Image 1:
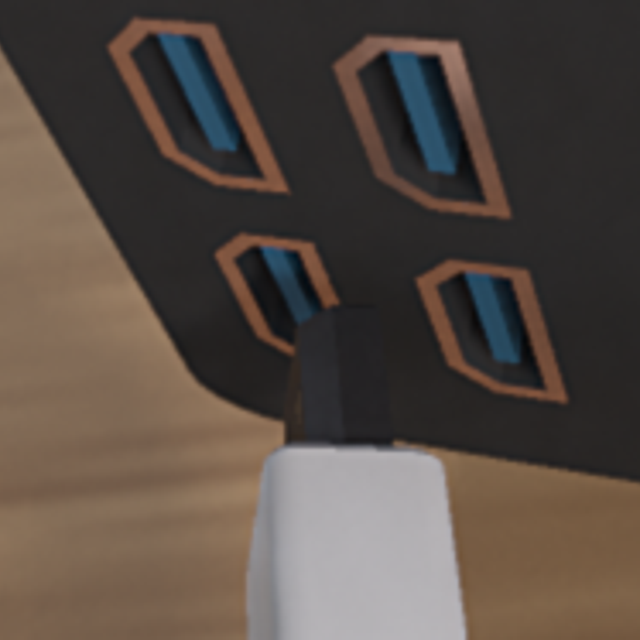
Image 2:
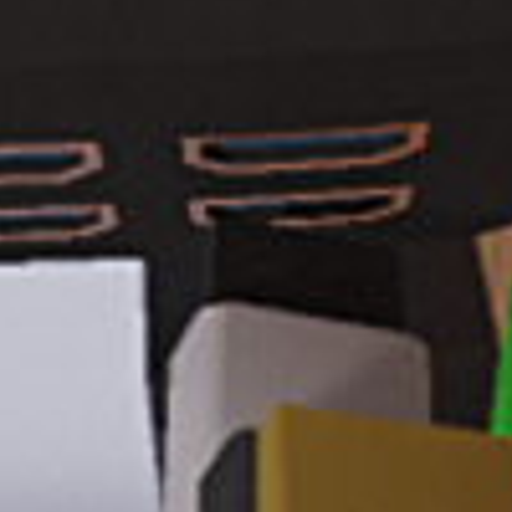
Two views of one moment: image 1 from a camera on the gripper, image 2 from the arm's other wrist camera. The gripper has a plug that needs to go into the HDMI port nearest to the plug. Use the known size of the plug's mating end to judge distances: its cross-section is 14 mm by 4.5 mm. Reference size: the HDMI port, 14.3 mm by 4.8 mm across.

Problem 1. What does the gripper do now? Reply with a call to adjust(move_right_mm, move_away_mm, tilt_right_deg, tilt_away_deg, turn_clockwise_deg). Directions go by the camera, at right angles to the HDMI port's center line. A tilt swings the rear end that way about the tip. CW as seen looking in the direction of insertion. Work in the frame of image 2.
adjust(0.3, 3.4, 4, 18, -18)
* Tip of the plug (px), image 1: (327, 369)
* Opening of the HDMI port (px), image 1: (288, 302)
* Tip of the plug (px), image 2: (299, 246)
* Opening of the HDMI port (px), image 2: (300, 209)
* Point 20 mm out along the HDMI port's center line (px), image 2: (322, 469)
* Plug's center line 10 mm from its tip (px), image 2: (299, 363)
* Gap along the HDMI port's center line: 4 mm
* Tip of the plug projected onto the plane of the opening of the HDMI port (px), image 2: (295, 195)
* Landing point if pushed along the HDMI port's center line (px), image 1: (340, 306)
